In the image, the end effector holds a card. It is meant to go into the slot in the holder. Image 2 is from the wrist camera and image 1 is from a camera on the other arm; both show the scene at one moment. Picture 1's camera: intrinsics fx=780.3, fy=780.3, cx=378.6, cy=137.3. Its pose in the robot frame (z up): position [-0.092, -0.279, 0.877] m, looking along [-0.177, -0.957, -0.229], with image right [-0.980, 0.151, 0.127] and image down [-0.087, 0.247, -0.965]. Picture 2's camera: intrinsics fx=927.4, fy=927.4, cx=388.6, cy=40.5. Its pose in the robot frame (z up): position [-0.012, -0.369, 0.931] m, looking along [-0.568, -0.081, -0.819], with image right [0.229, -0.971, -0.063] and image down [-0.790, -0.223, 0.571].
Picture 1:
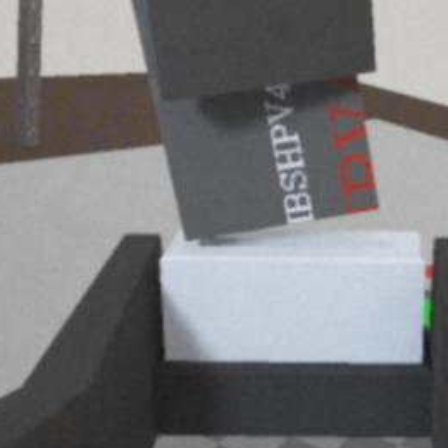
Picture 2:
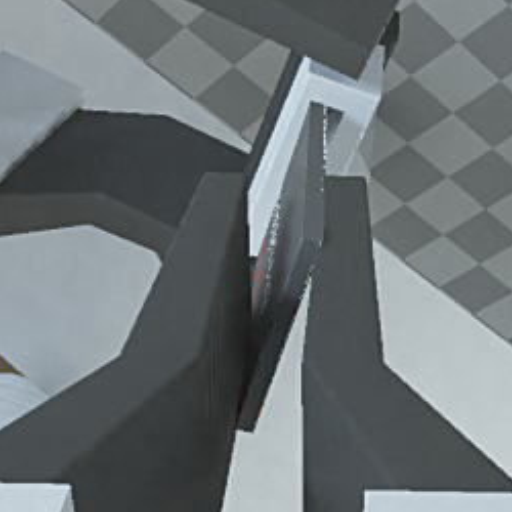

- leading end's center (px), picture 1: (283, 223)
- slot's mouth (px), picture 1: (296, 243)
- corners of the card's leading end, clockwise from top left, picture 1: (188, 236), (378, 204), (379, 209), (185, 242)
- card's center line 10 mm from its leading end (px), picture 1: (268, 145)
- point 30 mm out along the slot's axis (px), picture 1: (294, 3)
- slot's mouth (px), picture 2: (303, 179)
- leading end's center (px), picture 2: (291, 182)
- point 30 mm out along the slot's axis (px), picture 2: (271, 351)
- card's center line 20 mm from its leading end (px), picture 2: (283, 269)
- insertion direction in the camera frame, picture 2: [0.03, -0.48, 0.88]
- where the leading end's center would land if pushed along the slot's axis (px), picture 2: (294, 166)
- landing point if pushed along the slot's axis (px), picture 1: (283, 248)

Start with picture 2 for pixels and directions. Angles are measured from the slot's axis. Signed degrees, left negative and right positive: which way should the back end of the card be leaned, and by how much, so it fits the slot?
-3°

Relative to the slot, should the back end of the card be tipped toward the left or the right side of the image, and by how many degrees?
Toward the left side, 3 degrees

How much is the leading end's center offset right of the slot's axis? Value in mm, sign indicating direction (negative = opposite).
-2

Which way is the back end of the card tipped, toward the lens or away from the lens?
Toward the lens

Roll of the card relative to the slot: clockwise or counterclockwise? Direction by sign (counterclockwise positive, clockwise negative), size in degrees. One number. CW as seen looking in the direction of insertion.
3

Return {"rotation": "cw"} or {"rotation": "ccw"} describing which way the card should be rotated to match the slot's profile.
{"rotation": "cw"}

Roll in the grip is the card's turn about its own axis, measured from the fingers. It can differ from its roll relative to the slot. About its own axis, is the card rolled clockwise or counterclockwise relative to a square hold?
clockwise

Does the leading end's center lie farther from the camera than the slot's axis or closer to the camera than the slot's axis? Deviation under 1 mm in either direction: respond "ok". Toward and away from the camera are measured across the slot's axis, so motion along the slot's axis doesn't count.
closer

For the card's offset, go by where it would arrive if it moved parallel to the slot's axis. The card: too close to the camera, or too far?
Too close

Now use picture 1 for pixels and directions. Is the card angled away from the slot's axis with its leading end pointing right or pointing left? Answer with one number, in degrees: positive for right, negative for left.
10

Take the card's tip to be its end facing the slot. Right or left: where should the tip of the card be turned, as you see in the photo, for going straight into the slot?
left
